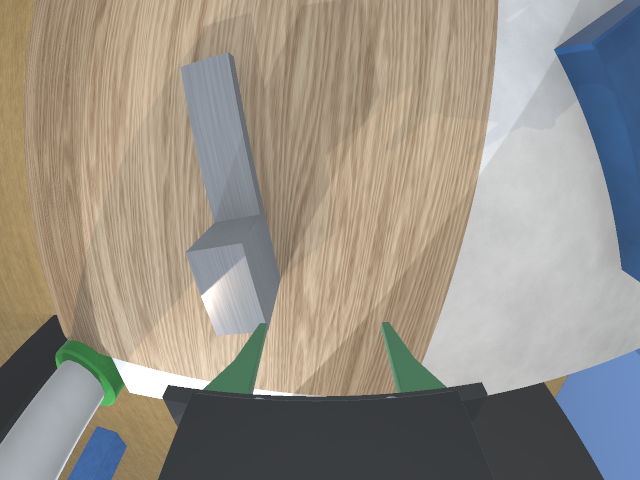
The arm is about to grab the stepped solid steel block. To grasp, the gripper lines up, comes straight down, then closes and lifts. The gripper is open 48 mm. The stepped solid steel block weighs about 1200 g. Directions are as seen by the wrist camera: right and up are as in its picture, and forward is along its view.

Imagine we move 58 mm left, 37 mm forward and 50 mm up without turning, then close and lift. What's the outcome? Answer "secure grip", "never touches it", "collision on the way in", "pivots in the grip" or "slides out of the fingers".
never touches it

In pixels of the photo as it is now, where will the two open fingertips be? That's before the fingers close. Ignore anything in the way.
(177, 215) and (258, 212)

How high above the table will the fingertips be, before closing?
44 mm

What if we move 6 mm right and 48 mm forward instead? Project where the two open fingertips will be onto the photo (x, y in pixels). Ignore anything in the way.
(292, 303) and (376, 302)

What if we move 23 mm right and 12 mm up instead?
(321, 300) and (433, 296)

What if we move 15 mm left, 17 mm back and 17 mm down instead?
(225, 376) and (349, 379)

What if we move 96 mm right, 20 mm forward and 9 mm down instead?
(461, 327) and (532, 318)
